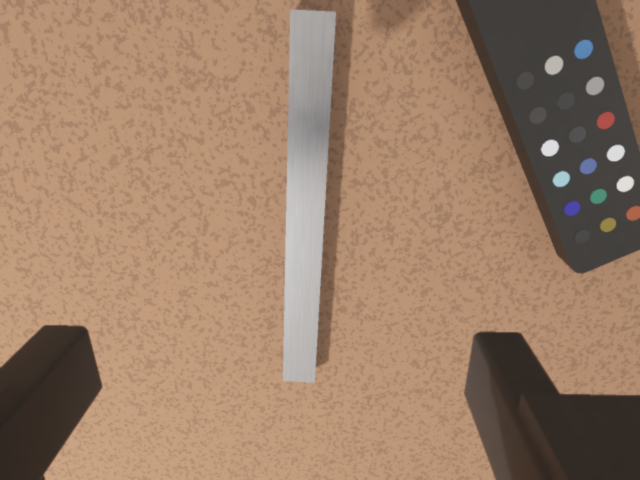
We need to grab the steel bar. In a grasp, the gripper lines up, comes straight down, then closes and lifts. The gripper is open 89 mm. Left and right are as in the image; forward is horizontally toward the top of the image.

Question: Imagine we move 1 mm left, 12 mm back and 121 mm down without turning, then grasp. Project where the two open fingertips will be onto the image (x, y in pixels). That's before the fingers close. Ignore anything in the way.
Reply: (217, 219) and (394, 221)

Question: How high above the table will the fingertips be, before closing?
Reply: 6 mm

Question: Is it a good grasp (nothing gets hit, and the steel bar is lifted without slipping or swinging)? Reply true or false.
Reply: true

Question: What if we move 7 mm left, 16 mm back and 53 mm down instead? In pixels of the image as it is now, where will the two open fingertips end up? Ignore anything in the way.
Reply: (158, 296) and (400, 299)

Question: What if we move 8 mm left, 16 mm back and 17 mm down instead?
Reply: (113, 360) and (415, 365)

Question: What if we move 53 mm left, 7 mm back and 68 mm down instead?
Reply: (53, 255) and (277, 258)

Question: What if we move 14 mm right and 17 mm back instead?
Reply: (165, 407) and (512, 415)

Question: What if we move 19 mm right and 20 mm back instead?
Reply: (186, 417) and (530, 424)

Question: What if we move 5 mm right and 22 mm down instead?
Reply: (155, 305) and (464, 309)

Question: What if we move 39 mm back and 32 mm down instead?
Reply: (167, 384) and (425, 389)

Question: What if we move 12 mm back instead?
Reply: (108, 391) and (459, 397)
